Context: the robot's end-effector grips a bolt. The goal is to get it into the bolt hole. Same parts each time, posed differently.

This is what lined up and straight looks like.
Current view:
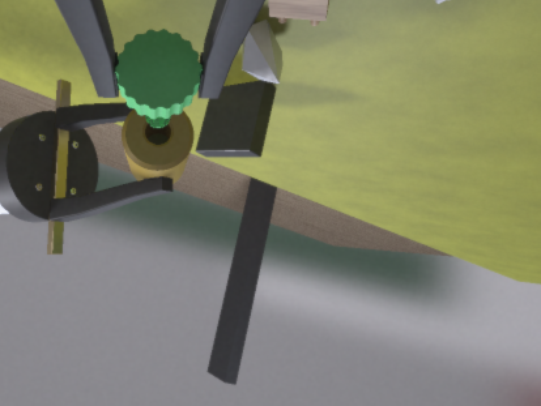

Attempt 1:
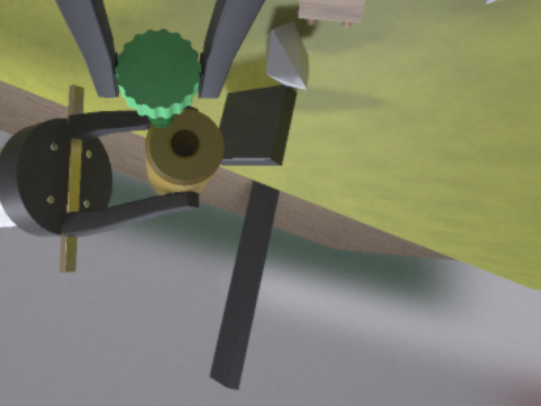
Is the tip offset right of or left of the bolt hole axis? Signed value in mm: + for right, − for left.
-12.2
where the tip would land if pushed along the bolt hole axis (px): [161, 122]
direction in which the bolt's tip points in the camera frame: [0.03, 0.22, 0.98]

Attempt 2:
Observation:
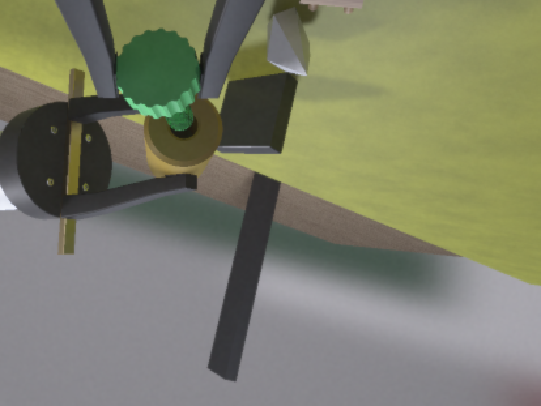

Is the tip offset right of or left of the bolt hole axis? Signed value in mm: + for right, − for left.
-1.9
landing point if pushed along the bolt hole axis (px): [179, 123]
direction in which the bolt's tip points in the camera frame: [0.20, 0.24, 0.95]

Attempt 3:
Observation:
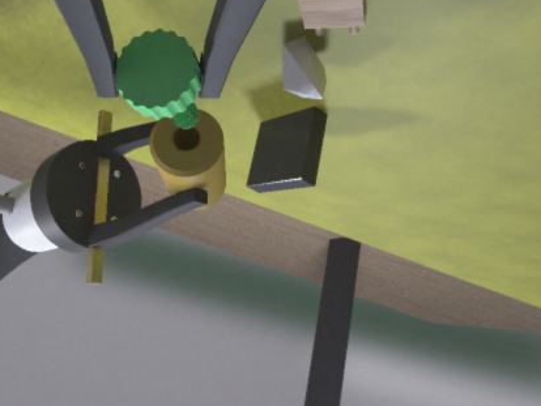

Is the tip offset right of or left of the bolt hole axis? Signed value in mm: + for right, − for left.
2.4
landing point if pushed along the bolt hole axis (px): [191, 136]
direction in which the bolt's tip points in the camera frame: [0.25, 0.22, 0.94]
